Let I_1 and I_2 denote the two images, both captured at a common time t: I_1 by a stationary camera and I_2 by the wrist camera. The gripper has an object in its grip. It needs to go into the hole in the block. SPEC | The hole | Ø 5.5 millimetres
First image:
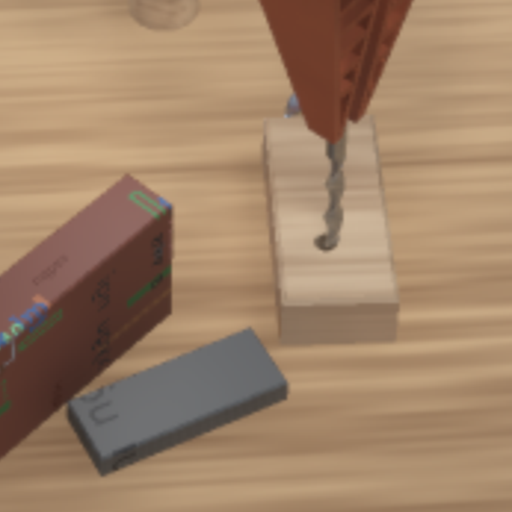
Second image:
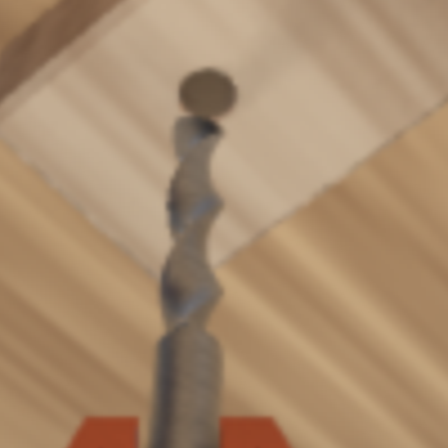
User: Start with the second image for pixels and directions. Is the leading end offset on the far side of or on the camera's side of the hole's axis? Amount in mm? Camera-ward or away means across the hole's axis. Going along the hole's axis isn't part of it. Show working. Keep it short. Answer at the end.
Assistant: The second image: leading end at (199, 127), hole at (207, 95)
The first image: leading end at (331, 242), hole at (325, 242)
Let g be the gap along the axis, d the offset away from the second image's camera, and s the offset to the right in the second image
s ≈ -0.8 mm
In the second image it looks 3.0 mm out along the axis: 0.46 g + 0.89 d + 0.01 s = 3.0
In the first image it looks 0.1 mm out along the axis: 0.65 g - 0.39 d + 0.65 s = 0.1
Solving: g = 2.3 mm, d = 2.2 mm
Answer: Far side, 2.2 mm
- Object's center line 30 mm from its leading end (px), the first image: (335, 165)
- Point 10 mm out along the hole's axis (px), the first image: (327, 216)
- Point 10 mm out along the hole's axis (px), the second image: (209, 147)
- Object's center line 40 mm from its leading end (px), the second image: (186, 402)
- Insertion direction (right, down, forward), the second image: [0.00, -0.55, 0.84]
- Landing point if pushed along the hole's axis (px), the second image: (199, 116)
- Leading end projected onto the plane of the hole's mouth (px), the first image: (331, 248)
